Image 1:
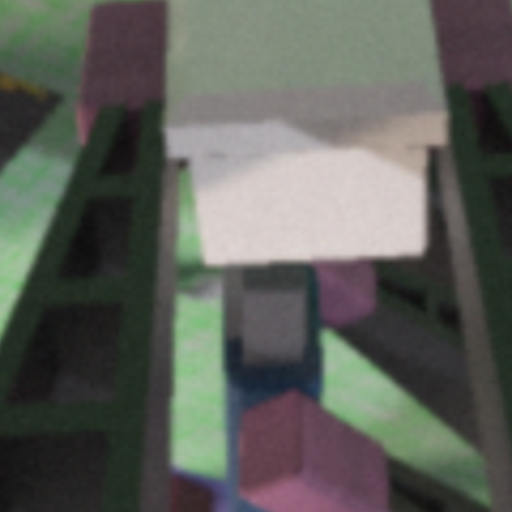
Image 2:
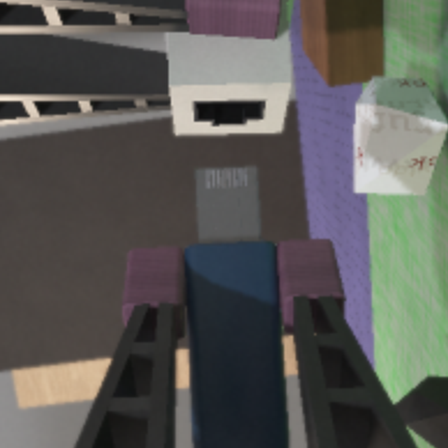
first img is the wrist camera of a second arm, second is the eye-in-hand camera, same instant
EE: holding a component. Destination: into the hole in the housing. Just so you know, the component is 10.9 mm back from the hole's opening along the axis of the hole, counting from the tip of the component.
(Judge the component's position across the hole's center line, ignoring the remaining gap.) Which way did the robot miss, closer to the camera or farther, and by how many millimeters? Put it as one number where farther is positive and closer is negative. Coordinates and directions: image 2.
+4.2 mm
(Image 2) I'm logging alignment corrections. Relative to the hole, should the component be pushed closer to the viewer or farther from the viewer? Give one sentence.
It should be pushed closer to the viewer.
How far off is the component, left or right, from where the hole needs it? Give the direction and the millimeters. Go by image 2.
0.9 mm left
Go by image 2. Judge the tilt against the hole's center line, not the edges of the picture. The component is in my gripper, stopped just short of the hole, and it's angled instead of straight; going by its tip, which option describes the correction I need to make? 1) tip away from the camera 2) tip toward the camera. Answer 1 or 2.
1
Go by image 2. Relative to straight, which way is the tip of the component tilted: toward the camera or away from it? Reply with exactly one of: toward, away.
toward
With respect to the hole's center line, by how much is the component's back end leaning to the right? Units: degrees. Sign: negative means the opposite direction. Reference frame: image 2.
1.5
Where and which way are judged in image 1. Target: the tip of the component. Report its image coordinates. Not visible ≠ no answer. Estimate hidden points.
(272, 243)
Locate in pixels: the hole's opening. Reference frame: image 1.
(308, 171)
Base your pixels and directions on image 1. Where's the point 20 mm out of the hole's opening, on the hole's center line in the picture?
(315, 284)
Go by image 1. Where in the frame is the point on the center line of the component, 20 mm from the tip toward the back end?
(271, 342)
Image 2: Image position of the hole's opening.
(229, 110)
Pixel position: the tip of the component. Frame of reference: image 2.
(225, 172)
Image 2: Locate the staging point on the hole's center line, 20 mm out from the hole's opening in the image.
(231, 209)
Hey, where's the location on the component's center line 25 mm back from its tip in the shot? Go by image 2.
(232, 300)
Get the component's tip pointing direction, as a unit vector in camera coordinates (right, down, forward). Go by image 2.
[-0.04, -0.97, 0.22]
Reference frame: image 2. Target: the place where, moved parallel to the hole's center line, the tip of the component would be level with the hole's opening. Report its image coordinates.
(224, 120)
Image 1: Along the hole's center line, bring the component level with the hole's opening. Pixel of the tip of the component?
(266, 179)
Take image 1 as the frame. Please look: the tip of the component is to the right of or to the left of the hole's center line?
Left
